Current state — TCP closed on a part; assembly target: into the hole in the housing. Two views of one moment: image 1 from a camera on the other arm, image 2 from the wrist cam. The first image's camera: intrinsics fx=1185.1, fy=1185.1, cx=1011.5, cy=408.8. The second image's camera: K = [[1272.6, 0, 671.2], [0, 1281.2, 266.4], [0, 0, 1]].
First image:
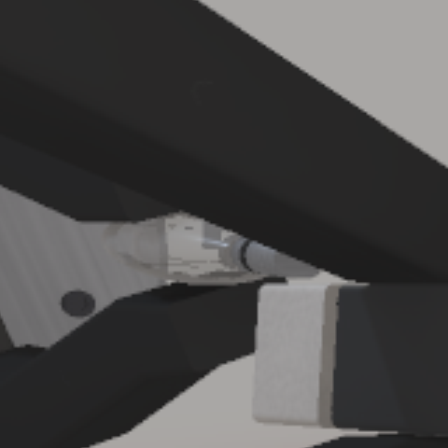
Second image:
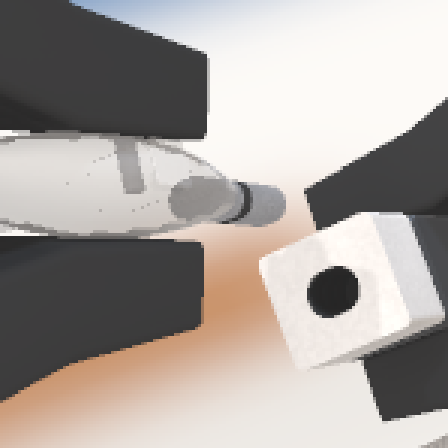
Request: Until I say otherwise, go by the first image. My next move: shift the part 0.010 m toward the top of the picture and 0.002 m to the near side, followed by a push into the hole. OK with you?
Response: Not yet. That move goes the wrong way. Swing the part's back end 4.8° toward the bottom of the picture and 6.9° to the near side, pivoting on its tip. Roll it 5.0° counterclockwise, as seen from its back end. Move the part 0.010 m toward the bottom of the picture and 0.002 m to the near side. Then push it straight in.
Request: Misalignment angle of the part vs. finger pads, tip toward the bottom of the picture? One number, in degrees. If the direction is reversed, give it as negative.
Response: 3.3
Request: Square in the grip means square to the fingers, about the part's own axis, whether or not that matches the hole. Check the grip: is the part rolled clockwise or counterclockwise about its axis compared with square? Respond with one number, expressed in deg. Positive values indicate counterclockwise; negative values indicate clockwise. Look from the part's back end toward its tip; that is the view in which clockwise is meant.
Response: 20.3
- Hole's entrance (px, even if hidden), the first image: (328, 358)
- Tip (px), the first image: (299, 260)
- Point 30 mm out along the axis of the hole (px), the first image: (158, 352)
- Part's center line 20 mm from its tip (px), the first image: (209, 248)
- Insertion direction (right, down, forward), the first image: [0.91, 0.04, -0.42]
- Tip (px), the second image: (266, 206)
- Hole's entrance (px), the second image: (332, 292)
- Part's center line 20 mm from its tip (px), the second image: (130, 190)
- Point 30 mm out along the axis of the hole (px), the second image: (175, 303)
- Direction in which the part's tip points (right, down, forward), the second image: [0.35, 0.03, 0.93]
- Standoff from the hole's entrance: 0.006 m
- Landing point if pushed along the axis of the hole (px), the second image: (296, 208)
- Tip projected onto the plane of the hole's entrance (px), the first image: (339, 259)
